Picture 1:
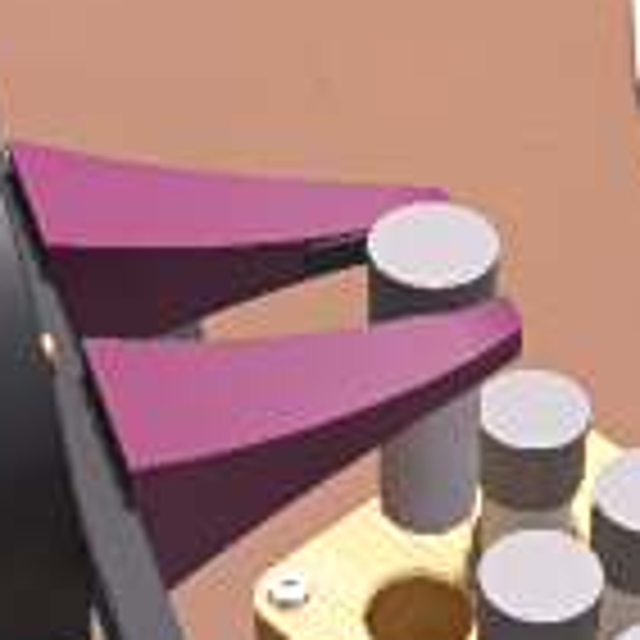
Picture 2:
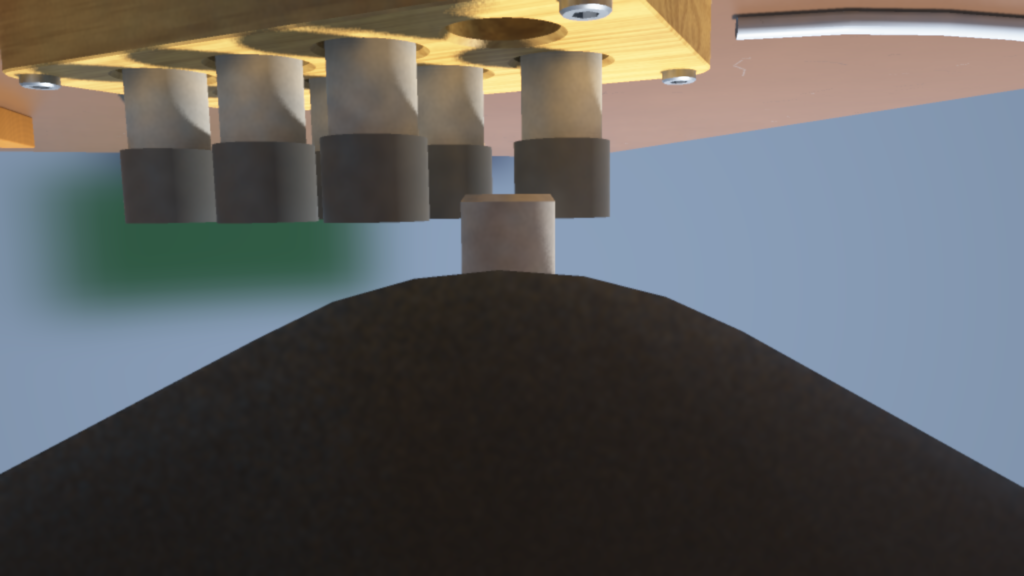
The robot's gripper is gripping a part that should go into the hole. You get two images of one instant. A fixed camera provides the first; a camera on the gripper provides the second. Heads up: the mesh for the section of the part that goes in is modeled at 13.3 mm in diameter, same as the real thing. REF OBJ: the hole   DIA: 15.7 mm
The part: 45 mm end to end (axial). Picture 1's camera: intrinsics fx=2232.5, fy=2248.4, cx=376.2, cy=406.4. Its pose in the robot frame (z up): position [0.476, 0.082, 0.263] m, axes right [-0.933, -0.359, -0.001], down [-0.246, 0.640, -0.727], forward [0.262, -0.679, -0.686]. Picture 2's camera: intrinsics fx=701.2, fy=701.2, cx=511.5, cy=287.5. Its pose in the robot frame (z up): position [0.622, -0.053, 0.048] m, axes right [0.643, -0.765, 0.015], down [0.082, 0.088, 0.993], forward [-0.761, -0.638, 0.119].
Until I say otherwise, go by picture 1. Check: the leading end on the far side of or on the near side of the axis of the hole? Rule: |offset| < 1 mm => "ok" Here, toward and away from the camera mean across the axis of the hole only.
ok
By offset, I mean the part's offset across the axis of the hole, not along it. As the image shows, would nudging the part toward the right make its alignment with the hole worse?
Yes
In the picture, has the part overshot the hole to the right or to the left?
It has overshot to the right.
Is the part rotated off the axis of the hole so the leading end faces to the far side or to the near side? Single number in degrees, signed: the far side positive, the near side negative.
0.4
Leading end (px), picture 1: [427, 503]
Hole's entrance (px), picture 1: [418, 613]
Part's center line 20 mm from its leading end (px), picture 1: [429, 394]
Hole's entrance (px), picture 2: [503, 34]
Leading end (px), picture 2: [507, 194]
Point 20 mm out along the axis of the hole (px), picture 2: [505, 183]
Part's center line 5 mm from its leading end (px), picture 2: [508, 230]
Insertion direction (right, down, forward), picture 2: [-0.01, -0.99, -0.12]
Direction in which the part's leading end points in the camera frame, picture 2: [-0.01, -0.99, -0.12]
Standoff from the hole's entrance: 21.6 mm
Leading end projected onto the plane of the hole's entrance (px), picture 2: [505, 35]
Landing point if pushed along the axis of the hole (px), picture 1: [424, 610]
